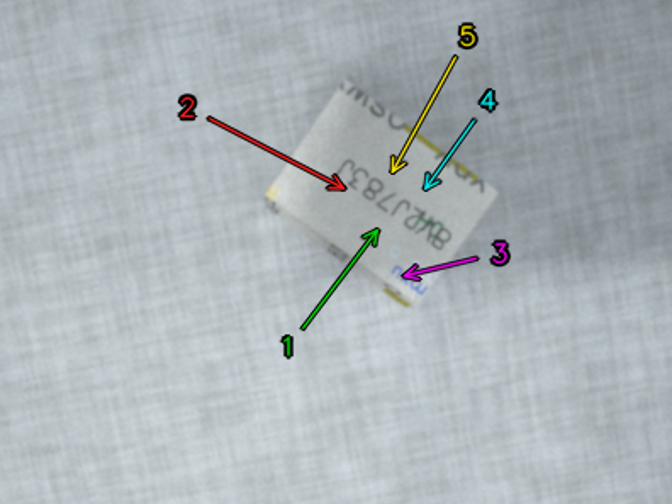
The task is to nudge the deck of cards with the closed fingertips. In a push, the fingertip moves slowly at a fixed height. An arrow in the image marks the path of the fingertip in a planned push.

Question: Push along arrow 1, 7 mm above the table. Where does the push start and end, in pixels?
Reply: From [302, 328] to [377, 230]

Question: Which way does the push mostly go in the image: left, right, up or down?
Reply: up

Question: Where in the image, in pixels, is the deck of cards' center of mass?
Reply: [377, 199]

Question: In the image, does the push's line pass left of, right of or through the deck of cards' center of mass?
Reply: Right of it

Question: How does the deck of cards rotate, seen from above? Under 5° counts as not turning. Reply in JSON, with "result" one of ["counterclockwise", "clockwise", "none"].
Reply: {"result": "counterclockwise"}
